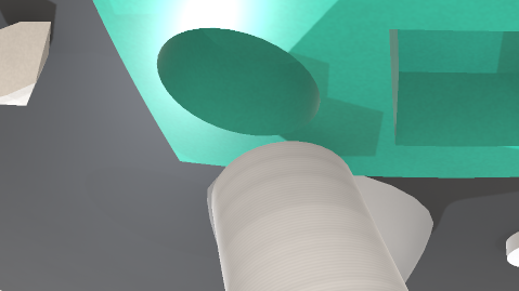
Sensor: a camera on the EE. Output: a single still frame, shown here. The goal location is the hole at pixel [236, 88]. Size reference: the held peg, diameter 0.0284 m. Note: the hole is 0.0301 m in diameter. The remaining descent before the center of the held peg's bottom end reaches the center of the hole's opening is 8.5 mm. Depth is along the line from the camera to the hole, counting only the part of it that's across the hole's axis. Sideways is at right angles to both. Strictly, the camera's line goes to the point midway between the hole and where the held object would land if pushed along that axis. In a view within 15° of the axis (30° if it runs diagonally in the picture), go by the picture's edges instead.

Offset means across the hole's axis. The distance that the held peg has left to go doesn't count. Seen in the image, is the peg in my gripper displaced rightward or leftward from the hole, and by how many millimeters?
Rightward, 12 mm
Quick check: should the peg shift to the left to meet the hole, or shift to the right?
It should shift to the left.
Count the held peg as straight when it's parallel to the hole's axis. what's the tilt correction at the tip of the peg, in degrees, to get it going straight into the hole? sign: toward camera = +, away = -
+24°
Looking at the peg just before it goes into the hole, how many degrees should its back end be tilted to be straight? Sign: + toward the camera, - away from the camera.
-24°
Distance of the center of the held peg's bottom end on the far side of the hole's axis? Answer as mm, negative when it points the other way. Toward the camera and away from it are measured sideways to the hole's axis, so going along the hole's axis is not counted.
19
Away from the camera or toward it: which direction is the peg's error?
Away from the camera.
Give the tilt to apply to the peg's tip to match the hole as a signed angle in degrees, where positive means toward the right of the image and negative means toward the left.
+16°
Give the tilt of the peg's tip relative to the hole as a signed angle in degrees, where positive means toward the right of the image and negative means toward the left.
-16°
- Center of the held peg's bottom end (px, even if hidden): (282, 191)
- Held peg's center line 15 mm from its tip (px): (299, 247)
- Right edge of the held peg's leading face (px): (340, 193)
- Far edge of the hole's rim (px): (230, 131)
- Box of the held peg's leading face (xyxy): [221, 143, 341, 234]
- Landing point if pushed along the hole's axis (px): (288, 155)
